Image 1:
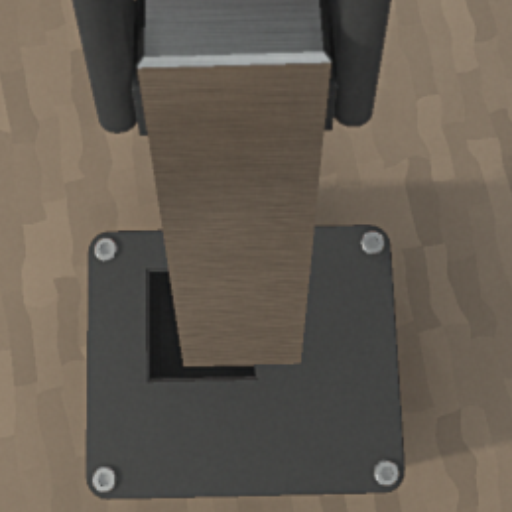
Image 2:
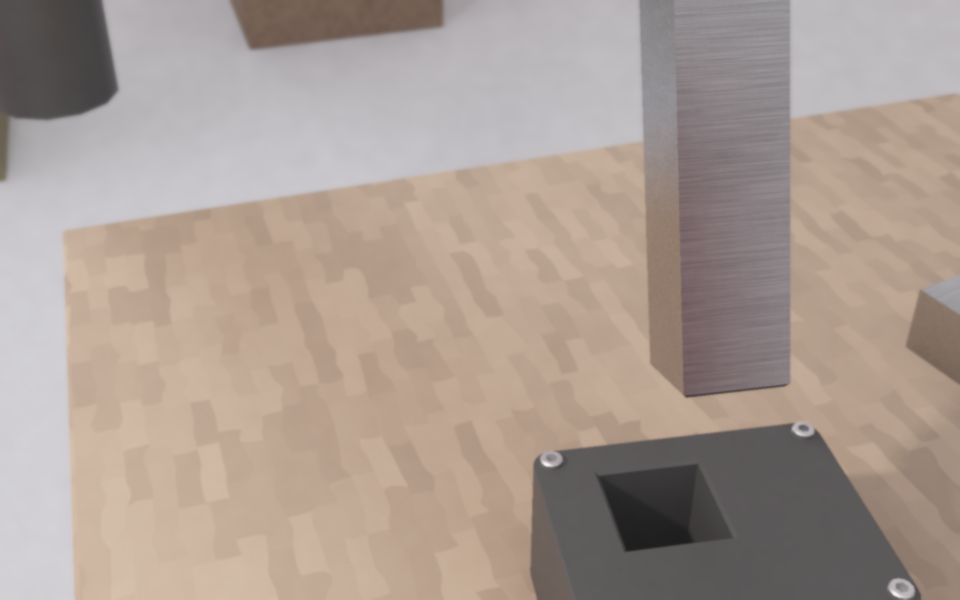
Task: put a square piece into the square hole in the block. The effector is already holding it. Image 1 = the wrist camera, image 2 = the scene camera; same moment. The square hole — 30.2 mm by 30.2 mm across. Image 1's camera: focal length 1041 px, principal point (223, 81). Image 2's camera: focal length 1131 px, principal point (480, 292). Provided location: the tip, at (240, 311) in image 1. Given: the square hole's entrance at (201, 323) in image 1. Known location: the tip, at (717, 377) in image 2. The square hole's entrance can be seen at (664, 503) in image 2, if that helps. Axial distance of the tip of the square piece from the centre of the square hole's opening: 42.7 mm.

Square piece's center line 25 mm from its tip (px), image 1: (239, 268)
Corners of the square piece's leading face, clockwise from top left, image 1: (188, 265), (290, 262), (295, 361), (188, 363)
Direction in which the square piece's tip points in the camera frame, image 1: [0.02, 0.58, 0.82]
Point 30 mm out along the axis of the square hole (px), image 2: (673, 421)
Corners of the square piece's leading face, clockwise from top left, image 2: (655, 368), (745, 358), (784, 386), (686, 397)
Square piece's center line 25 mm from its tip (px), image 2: (716, 285)
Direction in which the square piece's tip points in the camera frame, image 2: [0.06, 0.97, 0.23]
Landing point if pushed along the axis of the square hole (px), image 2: (700, 495)
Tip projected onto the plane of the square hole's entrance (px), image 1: (240, 317)
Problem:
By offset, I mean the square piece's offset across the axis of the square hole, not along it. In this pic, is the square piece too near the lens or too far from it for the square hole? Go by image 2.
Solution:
Too far
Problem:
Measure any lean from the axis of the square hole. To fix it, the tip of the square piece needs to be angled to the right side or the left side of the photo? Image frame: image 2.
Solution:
It needs to be angled to the left side.
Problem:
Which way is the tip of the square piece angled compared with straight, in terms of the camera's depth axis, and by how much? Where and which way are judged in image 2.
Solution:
Toward the camera, 19°
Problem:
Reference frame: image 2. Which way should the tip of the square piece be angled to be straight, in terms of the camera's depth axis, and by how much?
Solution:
Away from the camera, 19°
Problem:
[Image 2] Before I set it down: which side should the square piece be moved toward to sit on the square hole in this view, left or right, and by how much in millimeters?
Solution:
Left, 9.8 millimeters
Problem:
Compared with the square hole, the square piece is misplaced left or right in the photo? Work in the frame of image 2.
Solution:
Right
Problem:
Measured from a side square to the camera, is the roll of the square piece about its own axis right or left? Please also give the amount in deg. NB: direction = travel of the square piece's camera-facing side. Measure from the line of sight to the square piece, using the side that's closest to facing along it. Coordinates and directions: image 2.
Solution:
20° right
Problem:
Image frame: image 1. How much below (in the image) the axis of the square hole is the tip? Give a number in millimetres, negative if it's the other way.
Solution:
-1.5
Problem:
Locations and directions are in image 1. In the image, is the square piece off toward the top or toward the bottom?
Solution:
Top
